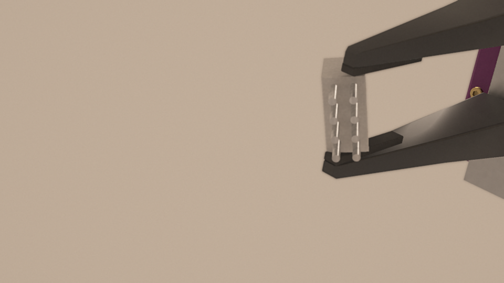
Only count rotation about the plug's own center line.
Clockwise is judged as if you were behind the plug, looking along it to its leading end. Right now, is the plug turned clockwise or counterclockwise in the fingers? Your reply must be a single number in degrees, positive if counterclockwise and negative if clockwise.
-14
